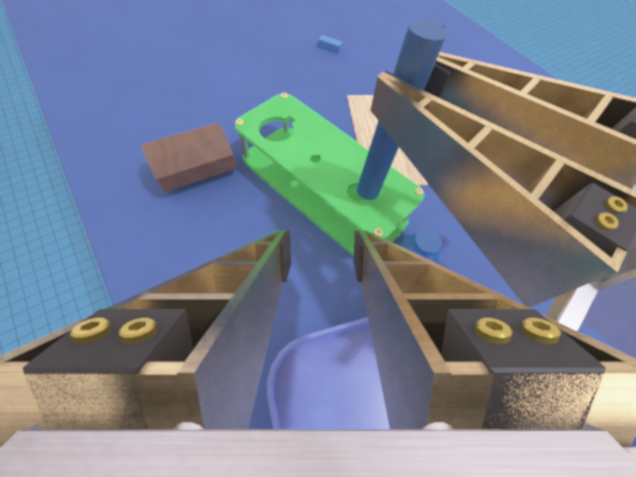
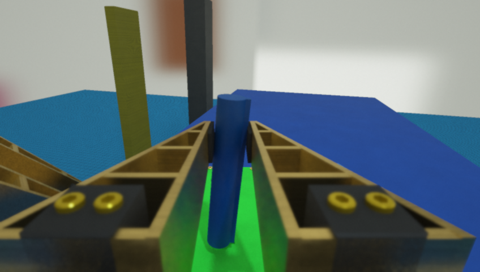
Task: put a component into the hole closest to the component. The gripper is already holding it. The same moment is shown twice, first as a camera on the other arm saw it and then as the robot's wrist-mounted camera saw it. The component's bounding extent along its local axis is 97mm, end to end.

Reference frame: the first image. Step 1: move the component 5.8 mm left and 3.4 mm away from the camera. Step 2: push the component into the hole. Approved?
Not yet. Tilt the component's tail end 2 deg left and 4 deg towards the camera, pivoting on its tip. Then make that move, and slide it straight in.
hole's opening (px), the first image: (358, 191)
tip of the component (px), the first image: (367, 191)
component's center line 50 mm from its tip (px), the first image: (391, 128)
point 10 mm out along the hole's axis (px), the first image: (361, 182)
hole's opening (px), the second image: (219, 240)
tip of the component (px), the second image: (218, 239)
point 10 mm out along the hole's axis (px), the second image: (219, 229)
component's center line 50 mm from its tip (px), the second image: (224, 173)
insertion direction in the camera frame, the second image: [-0.02, 0.94, 0.34]
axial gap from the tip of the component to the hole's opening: 7.5 mm
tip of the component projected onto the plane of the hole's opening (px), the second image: (218, 248)
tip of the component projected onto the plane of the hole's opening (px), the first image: (365, 197)

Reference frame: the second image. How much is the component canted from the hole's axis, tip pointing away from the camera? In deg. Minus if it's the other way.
1

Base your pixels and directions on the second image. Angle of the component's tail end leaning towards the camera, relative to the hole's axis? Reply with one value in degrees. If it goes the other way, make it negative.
1

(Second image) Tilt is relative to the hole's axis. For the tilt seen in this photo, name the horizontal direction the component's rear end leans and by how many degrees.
Right, 4°

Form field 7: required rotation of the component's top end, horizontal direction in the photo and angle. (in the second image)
Left, 4°
